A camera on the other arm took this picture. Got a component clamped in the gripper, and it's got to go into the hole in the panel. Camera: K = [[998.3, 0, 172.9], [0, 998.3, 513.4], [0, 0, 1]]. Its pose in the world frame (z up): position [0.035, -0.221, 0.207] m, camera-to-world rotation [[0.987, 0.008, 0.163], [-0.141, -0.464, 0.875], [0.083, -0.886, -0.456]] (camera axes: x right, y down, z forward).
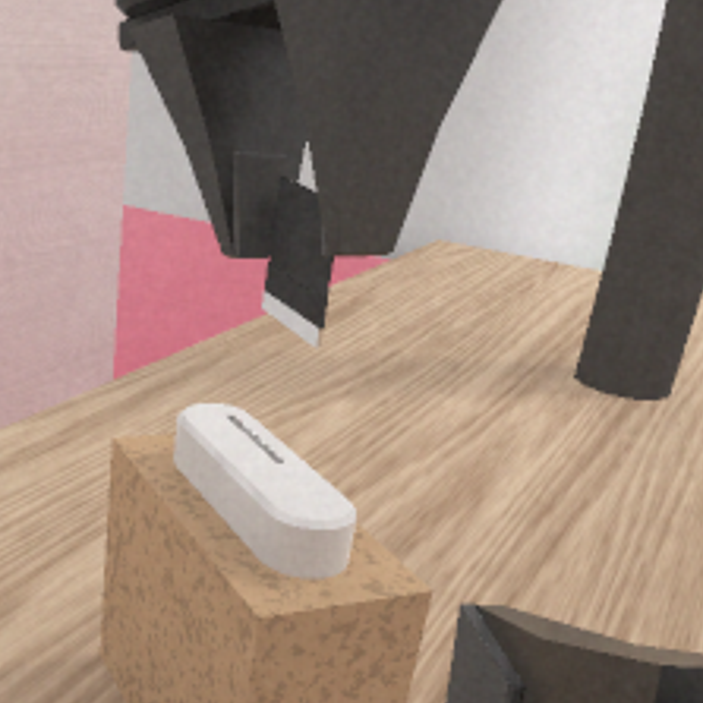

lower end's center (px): (289, 327)
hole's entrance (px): (254, 437)
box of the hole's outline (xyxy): [225, 414, 285, 462]
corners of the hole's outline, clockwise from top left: (225, 415), (233, 414), (285, 461), (277, 462)
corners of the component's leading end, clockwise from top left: (262, 308), (266, 308), (320, 347), (315, 348)
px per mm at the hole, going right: 4.3
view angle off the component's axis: 74 deg
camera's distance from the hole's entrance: 23.2 cm
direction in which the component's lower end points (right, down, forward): [-0.09, 0.88, 0.47]
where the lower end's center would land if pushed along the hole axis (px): (271, 454)
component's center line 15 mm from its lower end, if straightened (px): (299, 255)
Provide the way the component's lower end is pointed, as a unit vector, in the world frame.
[0.00, 0.01, -1.00]
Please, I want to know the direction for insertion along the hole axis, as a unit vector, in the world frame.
[0.00, 0.00, -1.00]
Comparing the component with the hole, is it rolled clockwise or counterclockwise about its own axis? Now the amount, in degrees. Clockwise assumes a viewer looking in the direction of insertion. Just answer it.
2 deg clockwise
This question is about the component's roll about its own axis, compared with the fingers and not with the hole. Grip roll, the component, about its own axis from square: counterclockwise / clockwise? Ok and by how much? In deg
17 deg clockwise
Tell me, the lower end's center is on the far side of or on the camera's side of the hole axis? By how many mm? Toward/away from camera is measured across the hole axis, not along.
8 mm to the camera's side
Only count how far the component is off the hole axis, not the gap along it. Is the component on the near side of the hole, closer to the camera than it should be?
Yes
